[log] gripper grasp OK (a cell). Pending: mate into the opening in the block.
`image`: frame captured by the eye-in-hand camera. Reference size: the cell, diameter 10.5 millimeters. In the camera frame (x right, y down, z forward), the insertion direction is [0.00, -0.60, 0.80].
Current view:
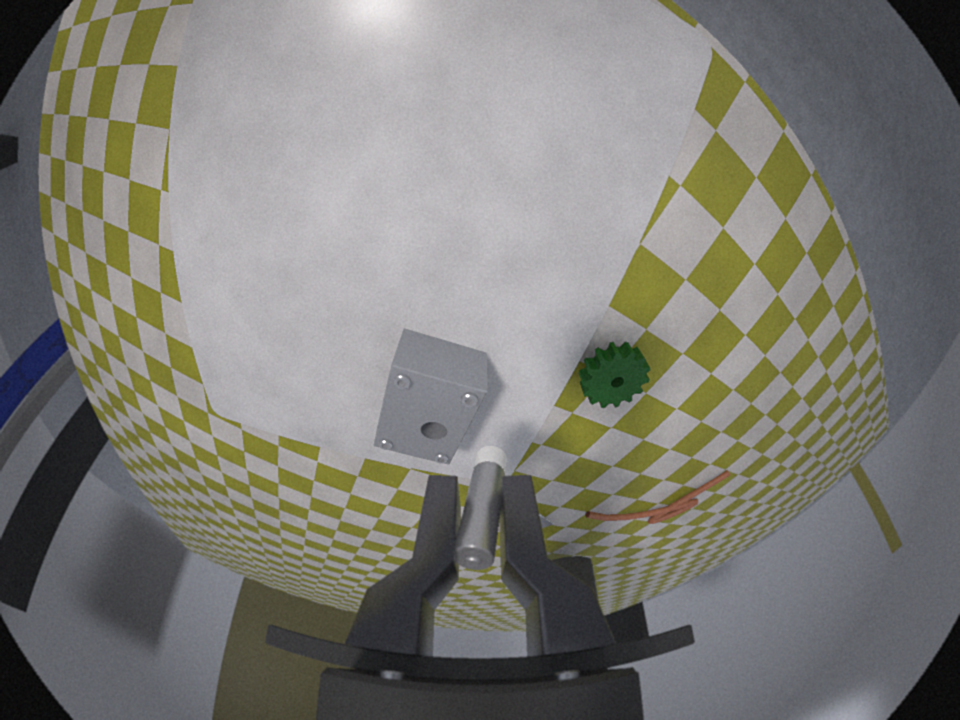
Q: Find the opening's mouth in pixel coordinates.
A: (433, 430)

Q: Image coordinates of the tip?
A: (491, 457)

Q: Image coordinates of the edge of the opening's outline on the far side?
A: (434, 439)

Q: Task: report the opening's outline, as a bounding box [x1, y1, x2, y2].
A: [420, 421, 447, 439]

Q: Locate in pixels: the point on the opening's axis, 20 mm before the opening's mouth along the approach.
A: (429, 469)

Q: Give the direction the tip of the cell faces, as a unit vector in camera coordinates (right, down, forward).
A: [0.13, -0.34, 0.93]

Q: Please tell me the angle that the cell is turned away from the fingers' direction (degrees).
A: 20°

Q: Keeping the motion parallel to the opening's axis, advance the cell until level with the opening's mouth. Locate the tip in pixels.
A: (490, 407)

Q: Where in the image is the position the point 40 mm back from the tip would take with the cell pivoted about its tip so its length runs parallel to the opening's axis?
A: (494, 567)

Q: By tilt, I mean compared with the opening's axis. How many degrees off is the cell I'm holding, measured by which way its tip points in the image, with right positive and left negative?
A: 9°

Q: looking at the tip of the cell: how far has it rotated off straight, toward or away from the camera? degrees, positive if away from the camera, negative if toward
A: +16°

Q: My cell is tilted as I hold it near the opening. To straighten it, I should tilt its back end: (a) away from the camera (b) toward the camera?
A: a

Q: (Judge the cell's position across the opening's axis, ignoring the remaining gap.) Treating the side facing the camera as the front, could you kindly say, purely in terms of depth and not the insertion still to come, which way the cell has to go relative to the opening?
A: Toward the back
